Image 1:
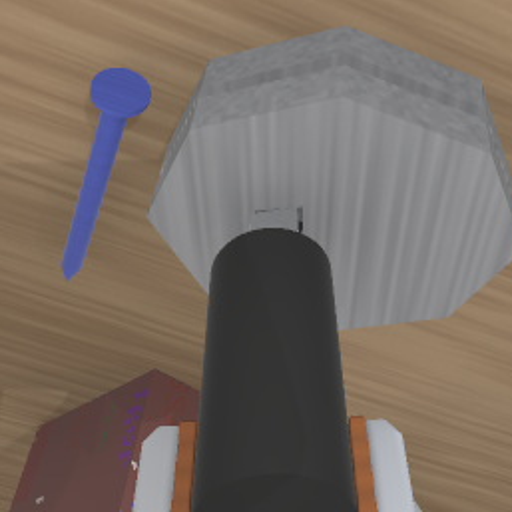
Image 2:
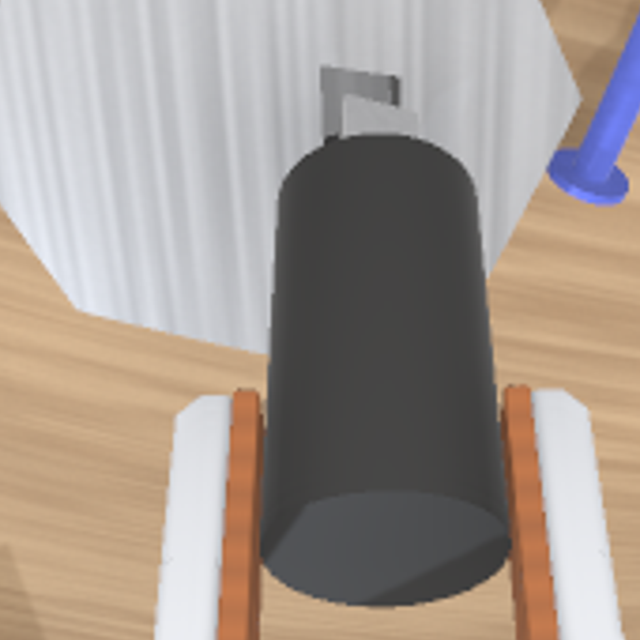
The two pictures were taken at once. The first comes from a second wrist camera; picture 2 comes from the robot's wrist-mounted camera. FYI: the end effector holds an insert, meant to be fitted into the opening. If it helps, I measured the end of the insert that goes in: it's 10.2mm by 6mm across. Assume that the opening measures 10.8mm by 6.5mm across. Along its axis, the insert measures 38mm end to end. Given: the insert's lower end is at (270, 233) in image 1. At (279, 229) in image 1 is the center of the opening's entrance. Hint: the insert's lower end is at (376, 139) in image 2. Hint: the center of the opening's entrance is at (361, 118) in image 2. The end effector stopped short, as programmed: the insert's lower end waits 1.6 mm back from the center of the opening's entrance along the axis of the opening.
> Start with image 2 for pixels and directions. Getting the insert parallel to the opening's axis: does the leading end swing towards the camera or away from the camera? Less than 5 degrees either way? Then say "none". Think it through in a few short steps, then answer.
Leading end at (376, 139)
30 mm back along its center line: (383, 453)
If it were straight, that would be at (444, 395)
The difference has a component of 51.3 px away from the camera
At about 10.43 px/mm, that's 51.3 / 10.43 = 4.9 mm
Its back end leans asin(4.9 / 30) = 9° that way, so its leading end points towards the camera
Answer: Away

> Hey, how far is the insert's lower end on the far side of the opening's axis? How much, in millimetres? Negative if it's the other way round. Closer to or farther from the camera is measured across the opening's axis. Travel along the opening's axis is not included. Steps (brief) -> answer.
Image 2: leading end at (376, 139), opening at (361, 118)
Image 1: leading end at (270, 233), opening at (279, 229)
Let g be the gap along the axis, d the offset away from image 2's camera, and s the offset to the right in image 2
s ≈ 0.8 mm
In image 2 it looks 1.9 mm out along the axis: 0.55 g + 0.84 d - 0.01 s = 1.9
In image 1 it looks 0.7 mm out along the axis: 0.81 g - 0.56 d + 0.15 s = 0.7
Solving: g = 1.6 mm, d = 1.2 mm
Answer: 1.2

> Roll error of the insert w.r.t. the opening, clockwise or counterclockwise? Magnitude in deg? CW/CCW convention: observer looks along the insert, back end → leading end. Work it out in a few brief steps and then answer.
Across its leading end, its midline runs from (340, 137) to (411, 141)
Matched to the opening, that would run from (340, 139) to (411, 138)
So it's rolled about 5° clockwise
Answer: Clockwise, 5 degrees
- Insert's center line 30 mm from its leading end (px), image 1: (273, 446)
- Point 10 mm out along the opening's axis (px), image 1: (270, 294)
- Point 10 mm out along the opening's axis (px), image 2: (378, 188)
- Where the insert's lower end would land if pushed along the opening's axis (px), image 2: (373, 128)
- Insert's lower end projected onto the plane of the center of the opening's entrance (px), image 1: (271, 224)
